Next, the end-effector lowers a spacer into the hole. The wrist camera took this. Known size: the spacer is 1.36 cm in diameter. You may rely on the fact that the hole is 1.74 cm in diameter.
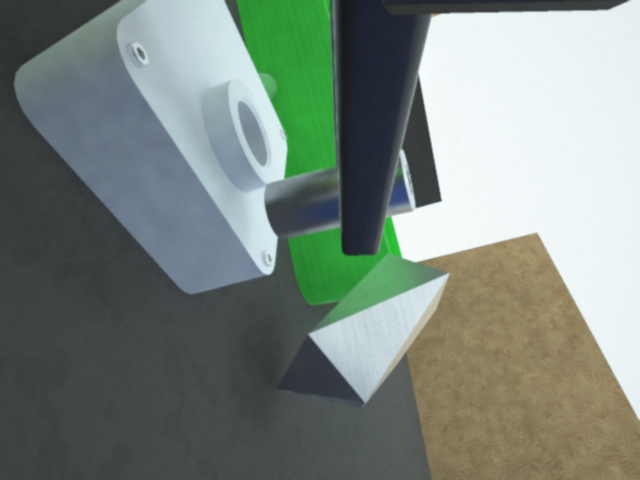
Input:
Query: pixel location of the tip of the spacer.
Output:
[277, 210]

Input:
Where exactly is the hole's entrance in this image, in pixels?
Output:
[255, 133]

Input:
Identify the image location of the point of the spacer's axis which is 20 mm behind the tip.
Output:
[360, 191]

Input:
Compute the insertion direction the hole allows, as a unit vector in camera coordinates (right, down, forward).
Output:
[-0.94, 0.26, 0.23]

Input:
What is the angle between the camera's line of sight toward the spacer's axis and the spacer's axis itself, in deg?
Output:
68

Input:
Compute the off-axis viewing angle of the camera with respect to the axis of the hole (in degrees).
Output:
73

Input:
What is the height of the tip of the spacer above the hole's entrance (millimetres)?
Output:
3

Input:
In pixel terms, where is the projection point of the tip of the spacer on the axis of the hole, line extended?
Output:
[267, 129]

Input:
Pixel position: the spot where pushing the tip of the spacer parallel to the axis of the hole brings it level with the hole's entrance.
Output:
[264, 214]

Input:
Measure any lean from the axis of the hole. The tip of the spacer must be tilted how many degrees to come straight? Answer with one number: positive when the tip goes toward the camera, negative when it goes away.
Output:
+4°

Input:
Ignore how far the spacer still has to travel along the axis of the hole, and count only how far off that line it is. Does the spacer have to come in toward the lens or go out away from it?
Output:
out

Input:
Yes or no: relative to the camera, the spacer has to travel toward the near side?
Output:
No

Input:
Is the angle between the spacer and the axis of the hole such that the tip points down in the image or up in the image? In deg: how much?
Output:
3° up

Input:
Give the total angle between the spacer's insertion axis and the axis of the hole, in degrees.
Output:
5

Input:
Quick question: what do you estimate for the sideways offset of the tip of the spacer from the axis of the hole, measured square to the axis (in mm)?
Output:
24
